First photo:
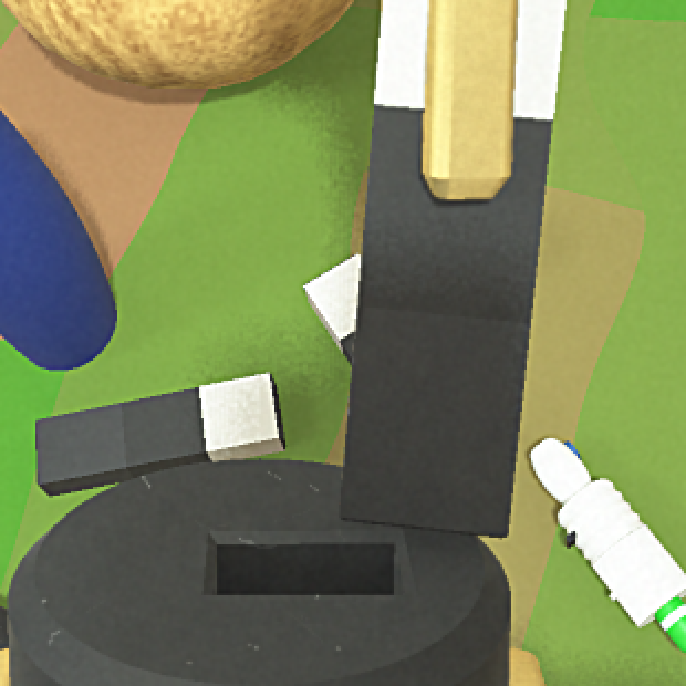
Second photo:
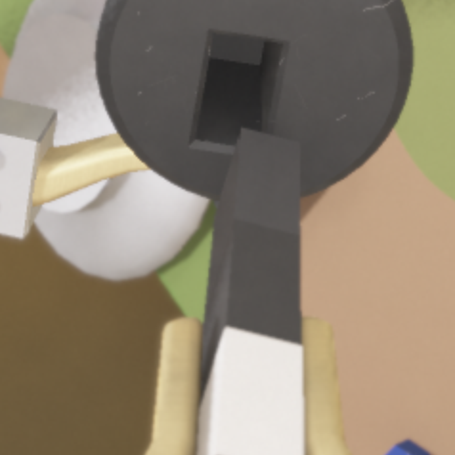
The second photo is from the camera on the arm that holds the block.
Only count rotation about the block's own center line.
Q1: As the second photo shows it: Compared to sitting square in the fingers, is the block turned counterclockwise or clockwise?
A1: Clockwise
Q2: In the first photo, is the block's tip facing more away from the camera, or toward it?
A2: Away
